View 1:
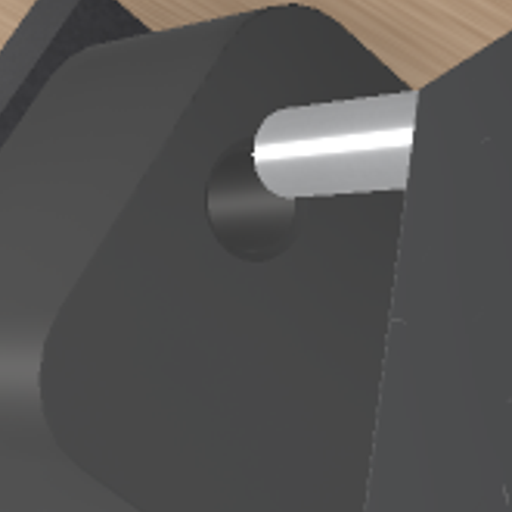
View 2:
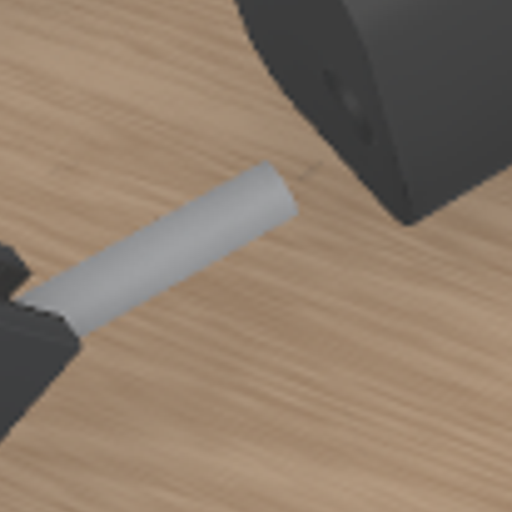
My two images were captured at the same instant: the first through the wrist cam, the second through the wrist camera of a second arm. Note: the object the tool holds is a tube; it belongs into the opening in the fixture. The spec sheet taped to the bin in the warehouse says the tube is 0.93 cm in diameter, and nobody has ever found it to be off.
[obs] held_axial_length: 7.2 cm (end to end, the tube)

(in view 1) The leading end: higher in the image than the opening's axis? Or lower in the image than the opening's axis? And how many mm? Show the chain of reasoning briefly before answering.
Leading end at [290, 152], opening at [257, 198]
Gap along the axis ≈ 15.6 mm
Pushed straight in, it lands at [211, 162]
Its miss has a component of 41.0 px up in the image
Scale that way ≈ 9.09 px/mm
Offset = 41.0 / 9.09 = 4.5 mm
Answer: Higher, 4.5 mm

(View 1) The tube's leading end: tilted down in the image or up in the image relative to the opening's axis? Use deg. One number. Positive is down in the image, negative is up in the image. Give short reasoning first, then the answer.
Leading end at [290, 152]
10 mm back along its center line: [347, 146]
If it were straight, that would be at [345, 146]
The difference has a component of 0.5 px down in the image
At about 9.98 px/mm, that's 0.5 / 9.98 = 0.1 mm
Its rear end leans asin(0.1 / 10) = 1° that way, so its leading end points up in the image
Answer: -1

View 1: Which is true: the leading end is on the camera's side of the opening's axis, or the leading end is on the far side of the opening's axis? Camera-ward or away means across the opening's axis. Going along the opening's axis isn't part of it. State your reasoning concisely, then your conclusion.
View 1: leading end at [290, 152], opening at [257, 198]
View 2: leading end at [281, 187], opening at [349, 107]
Let g be the gap along the axis, d the offset away from view 1's camera, and s the offset downward in view 1
s ≈ -4.5 mm
In view 1 it looks 3.6 mm out along the axis: 0.55 g + 0.84 d + 0.02 s = 3.6
In view 2 it looks 14.2 mm out along the axis: 0.98 g + 0.21 d - 0.03 s = 14.2
Solving: g = 15.6 mm, d = -5.8 mm
Answer: Camera's side
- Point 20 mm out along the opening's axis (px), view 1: [362, 188]
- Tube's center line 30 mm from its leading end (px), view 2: [89, 295]
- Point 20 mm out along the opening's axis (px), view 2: [230, 174]
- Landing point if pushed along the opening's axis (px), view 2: [374, 134]

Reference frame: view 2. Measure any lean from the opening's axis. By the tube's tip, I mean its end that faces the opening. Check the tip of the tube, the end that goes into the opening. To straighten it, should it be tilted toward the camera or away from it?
Away from it

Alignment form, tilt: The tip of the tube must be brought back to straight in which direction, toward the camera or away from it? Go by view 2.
The tip must be brought back 2° away from the camera.
